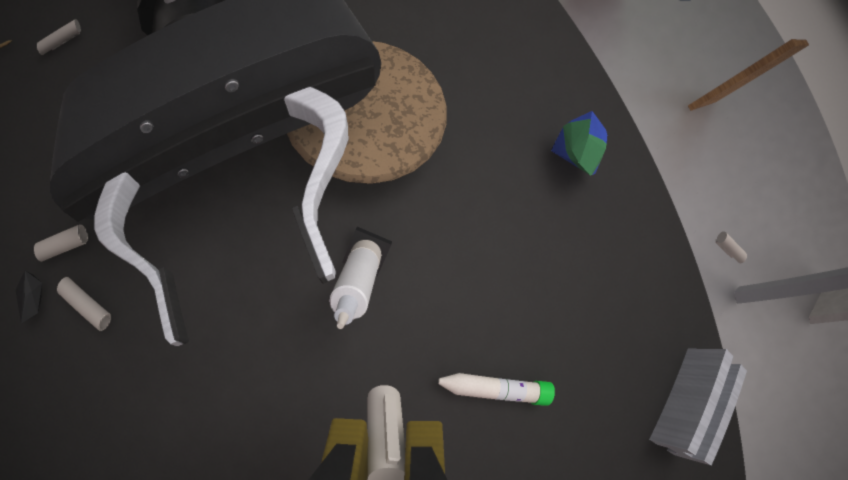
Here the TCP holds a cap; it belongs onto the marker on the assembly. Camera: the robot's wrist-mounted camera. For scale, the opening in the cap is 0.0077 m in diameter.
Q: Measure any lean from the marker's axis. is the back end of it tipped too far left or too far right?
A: right
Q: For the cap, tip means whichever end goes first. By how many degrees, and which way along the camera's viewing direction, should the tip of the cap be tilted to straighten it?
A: 2° toward the camera
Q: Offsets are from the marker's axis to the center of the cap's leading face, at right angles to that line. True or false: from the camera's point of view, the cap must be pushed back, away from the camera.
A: False
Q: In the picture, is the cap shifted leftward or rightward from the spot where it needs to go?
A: It's shifted rightward.
